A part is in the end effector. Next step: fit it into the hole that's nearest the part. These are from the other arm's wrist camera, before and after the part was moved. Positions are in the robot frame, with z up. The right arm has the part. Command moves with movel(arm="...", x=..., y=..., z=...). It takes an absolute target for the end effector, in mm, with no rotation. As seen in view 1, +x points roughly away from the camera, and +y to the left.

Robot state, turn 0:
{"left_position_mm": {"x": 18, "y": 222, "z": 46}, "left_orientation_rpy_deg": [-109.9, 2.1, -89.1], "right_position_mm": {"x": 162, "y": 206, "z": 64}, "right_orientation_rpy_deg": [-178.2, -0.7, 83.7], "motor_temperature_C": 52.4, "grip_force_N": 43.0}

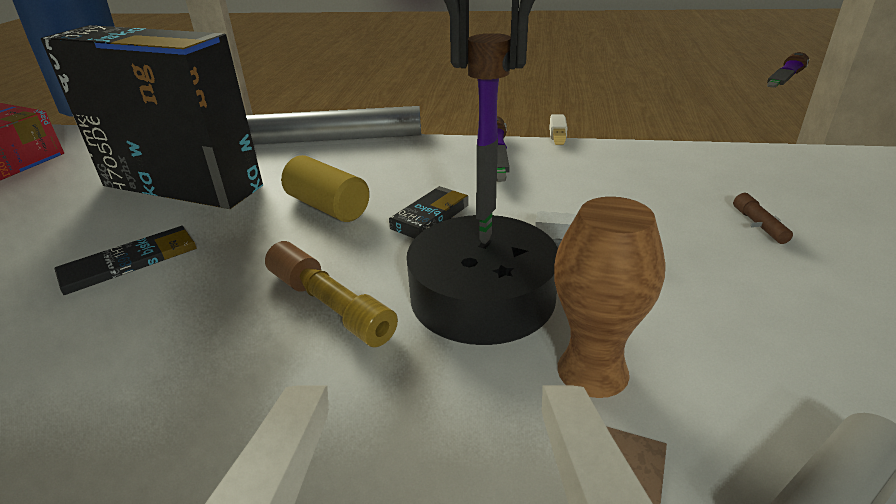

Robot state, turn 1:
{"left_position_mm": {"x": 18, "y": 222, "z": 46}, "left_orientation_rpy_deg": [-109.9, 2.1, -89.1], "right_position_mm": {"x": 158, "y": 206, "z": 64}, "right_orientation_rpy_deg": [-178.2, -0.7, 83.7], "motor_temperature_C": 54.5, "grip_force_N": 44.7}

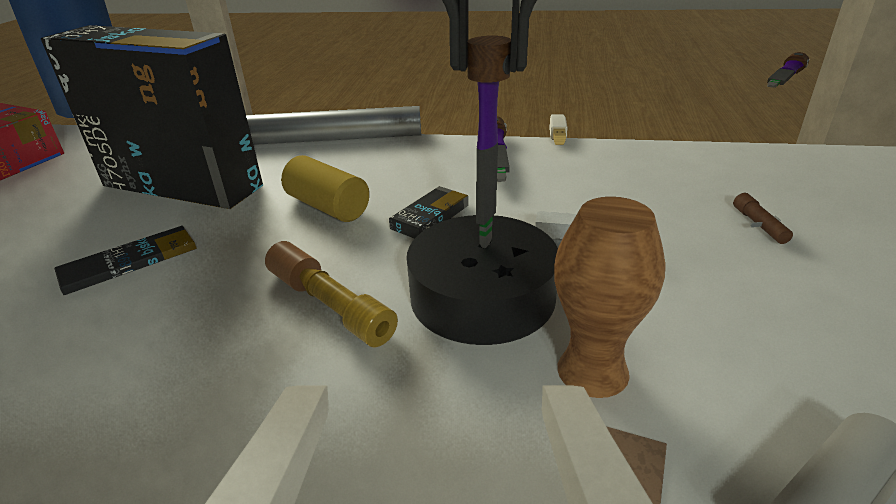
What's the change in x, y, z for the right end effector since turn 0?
{"x": -4, "y": 0, "z": 0}
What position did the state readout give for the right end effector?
{"x": 158, "y": 206, "z": 64}
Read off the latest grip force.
44.7 N
